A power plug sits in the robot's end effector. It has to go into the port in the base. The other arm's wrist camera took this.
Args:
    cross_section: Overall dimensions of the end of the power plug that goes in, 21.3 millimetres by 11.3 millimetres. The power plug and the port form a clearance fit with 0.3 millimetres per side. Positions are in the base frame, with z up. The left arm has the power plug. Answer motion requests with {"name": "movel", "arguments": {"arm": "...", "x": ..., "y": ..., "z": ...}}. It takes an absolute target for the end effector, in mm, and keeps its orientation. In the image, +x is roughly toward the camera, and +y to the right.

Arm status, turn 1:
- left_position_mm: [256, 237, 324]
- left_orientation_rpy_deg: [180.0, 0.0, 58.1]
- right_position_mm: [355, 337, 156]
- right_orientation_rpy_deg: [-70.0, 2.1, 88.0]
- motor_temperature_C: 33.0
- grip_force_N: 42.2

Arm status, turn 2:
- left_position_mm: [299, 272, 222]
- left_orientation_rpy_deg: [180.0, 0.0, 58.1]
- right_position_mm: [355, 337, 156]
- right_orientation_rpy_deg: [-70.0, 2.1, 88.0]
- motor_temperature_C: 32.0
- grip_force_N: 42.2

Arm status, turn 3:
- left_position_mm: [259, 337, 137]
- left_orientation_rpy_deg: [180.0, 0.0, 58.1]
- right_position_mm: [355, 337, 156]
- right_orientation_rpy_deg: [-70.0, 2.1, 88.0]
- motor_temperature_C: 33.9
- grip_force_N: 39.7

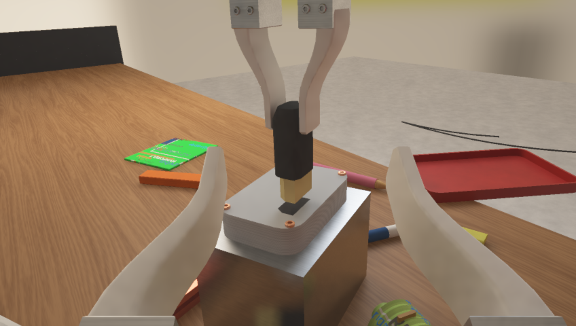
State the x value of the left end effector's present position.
259
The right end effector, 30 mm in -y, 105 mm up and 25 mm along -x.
{"name": "movel", "arguments": {"arm": "right", "x": 330, "y": 307, "z": 261}}
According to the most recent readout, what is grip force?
39.7 N
